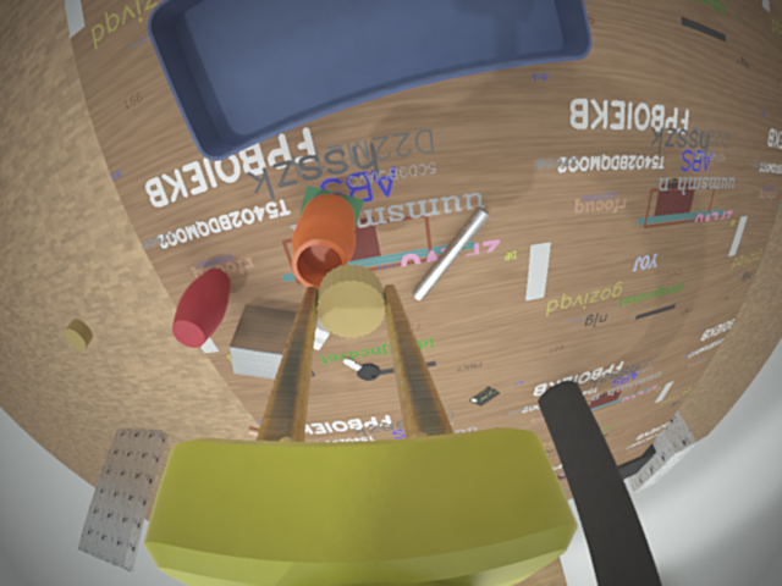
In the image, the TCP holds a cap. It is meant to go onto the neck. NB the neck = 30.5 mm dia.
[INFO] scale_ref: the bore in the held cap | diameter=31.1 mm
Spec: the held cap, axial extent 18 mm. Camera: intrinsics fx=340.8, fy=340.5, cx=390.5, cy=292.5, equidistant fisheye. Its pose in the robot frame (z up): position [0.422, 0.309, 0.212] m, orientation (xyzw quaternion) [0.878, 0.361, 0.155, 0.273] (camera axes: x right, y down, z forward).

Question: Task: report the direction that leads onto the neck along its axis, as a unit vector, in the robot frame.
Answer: [0.04, -0.09, -1.00]
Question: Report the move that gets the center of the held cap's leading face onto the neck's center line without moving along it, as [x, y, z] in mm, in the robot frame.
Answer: [-23.3, 0.2, -1.0]
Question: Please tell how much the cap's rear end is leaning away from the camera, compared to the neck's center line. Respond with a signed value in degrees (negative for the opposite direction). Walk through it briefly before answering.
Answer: Leading end at (351, 292)
10 mm back along its center line: (351, 302)
If it were straight, that would be at (351, 302)
The difference has a component of 0.0 px away from the camera
At about 1.59 px/mm, that's 0.0 / 1.59 = 0.0 mm
Its rear end leans asin(0.0 / 10) = 0° that way
Answer: 0
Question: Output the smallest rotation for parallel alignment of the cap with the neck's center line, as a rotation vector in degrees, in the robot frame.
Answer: [0, 0, 0]
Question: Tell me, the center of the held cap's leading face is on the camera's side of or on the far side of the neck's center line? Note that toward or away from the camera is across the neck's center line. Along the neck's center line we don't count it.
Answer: Far side
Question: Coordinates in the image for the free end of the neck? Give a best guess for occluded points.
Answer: (319, 265)
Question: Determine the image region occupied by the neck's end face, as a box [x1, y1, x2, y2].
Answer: [292, 240, 346, 289]
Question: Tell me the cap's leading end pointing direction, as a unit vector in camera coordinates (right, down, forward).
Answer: [-0.11, -0.51, 0.85]
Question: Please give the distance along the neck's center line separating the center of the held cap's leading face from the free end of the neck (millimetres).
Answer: 1.6 mm
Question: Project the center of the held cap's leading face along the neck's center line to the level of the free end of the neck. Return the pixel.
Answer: (351, 291)
